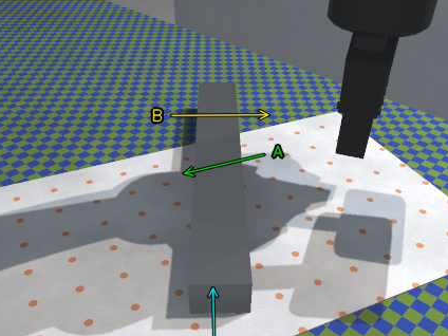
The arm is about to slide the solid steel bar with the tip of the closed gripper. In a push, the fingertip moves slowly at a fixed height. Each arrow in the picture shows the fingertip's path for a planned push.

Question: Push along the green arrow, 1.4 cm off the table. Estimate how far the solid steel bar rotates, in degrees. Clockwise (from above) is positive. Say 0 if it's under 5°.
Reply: -10
